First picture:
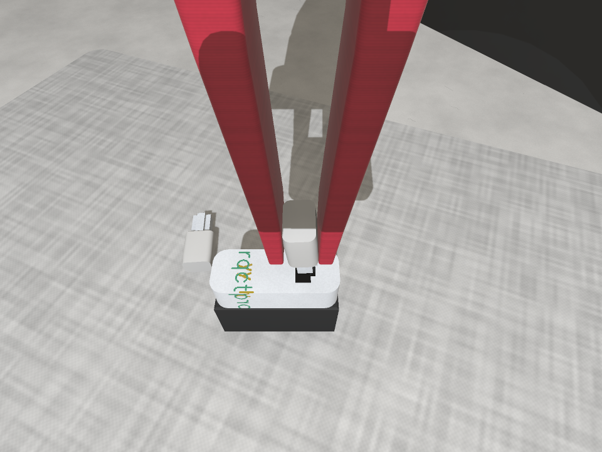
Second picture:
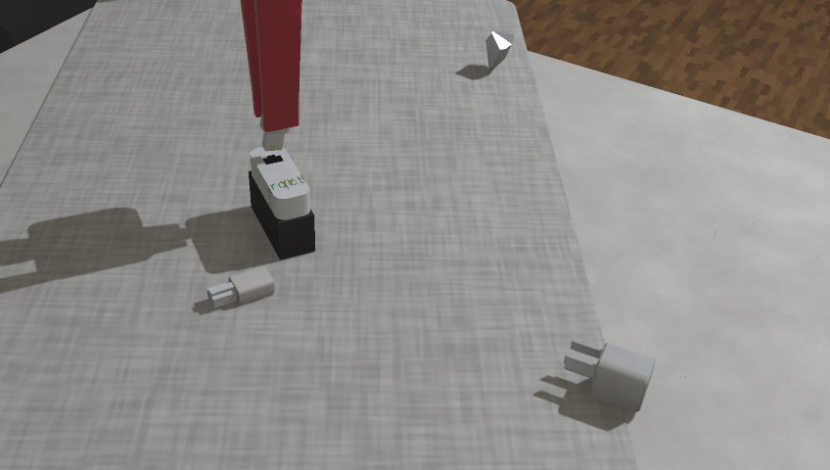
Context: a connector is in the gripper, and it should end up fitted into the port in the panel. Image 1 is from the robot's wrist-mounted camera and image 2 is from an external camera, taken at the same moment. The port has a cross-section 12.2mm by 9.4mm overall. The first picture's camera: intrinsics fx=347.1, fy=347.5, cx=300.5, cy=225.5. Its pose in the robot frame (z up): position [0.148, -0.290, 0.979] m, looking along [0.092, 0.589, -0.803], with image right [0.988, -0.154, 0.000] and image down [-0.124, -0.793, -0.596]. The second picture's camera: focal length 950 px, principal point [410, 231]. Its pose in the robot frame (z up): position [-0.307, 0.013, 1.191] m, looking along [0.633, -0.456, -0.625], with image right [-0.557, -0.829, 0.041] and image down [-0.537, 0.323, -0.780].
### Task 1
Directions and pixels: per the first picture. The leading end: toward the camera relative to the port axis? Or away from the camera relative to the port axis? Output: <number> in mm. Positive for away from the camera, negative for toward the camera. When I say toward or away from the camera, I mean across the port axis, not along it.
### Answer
0.1

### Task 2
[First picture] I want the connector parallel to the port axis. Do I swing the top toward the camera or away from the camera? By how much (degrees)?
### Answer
9° away

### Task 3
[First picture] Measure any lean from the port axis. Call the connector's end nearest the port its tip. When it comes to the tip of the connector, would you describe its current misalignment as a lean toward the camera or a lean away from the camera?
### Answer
Away

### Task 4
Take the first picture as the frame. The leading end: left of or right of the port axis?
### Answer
right

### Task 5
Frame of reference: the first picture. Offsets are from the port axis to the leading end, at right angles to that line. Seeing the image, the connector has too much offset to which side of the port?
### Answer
The right
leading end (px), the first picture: [305, 261]
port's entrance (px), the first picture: [303, 271]
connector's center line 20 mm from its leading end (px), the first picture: [302, 242]
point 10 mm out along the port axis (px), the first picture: [303, 260]
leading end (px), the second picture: [272, 147]
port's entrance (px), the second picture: [273, 159]
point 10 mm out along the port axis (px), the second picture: [272, 147]
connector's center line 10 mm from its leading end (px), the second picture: [273, 135]
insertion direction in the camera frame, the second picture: [-0.04, 0.78, 0.62]
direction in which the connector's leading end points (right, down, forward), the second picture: [-0.21, 0.77, 0.61]
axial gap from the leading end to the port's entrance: 8.9 mm
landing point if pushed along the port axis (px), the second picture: [272, 159]
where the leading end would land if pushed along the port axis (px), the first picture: [305, 270]
